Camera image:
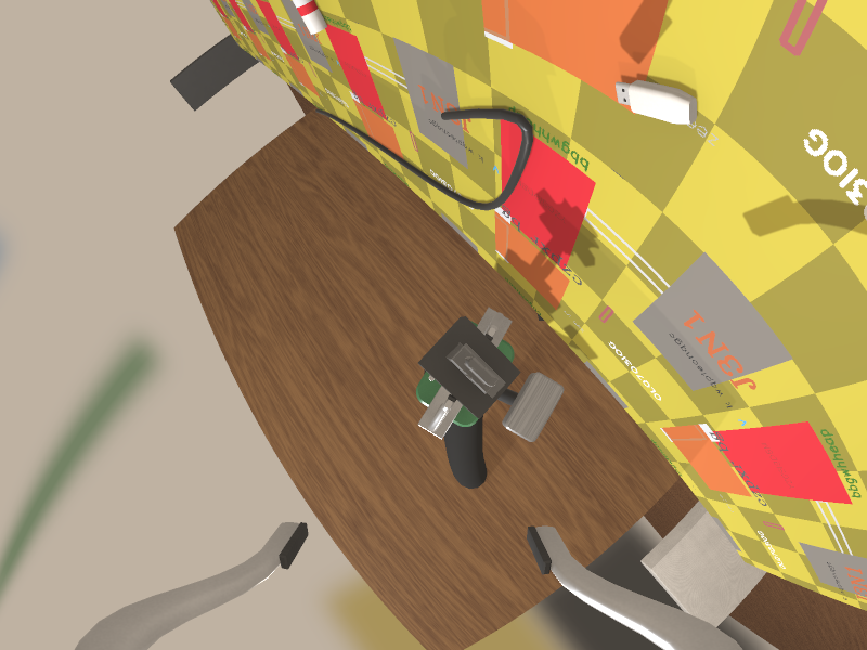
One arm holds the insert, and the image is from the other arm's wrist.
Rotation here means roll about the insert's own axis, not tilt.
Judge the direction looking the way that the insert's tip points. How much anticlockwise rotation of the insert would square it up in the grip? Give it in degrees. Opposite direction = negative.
-12
